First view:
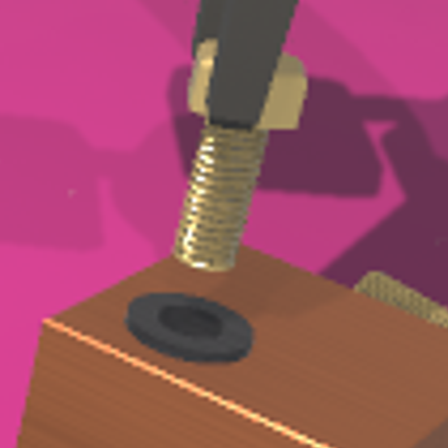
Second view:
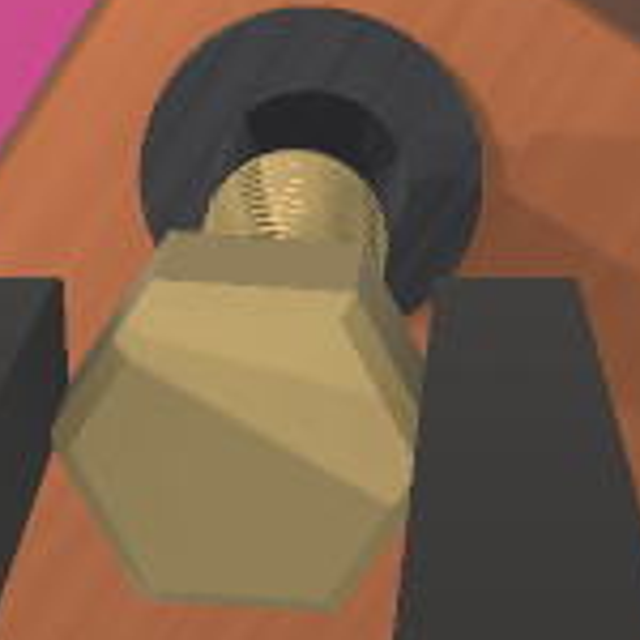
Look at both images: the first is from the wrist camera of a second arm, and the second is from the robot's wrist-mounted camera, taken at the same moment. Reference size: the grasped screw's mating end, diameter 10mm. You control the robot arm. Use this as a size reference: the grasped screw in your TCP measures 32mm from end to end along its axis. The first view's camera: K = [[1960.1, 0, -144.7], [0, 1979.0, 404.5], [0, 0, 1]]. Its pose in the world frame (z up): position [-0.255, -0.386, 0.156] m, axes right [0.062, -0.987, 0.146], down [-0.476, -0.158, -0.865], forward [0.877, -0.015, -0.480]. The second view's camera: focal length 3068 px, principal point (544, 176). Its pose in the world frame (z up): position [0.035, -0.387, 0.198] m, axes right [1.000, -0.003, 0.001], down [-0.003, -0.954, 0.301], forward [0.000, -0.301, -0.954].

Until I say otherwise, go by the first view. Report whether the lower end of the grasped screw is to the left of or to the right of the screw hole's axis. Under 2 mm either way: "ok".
ok
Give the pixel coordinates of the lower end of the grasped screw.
(203, 258)
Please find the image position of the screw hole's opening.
(191, 321)
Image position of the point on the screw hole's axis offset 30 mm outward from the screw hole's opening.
(237, 140)
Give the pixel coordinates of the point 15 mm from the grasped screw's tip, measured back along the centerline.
(226, 166)
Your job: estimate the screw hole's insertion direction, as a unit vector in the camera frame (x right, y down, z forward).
[-0.15, 0.87, 0.48]
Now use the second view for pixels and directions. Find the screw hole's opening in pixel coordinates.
(310, 181)
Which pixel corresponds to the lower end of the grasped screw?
(296, 232)
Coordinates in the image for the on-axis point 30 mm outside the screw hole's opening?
(266, 368)
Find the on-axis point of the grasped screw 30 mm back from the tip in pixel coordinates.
(248, 441)
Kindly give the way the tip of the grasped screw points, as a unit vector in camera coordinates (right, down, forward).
[0.00, -0.30, 0.95]
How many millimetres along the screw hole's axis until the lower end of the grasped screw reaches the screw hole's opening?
10.7 mm
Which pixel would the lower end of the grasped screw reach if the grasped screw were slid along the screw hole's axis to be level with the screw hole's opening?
(310, 173)
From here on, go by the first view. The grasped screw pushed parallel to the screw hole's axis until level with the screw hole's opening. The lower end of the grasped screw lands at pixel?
(187, 320)
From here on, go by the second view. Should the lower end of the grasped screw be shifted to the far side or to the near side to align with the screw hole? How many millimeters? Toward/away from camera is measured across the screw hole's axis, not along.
Far side, 0.5 mm
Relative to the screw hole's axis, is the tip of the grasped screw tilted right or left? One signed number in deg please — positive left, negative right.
0
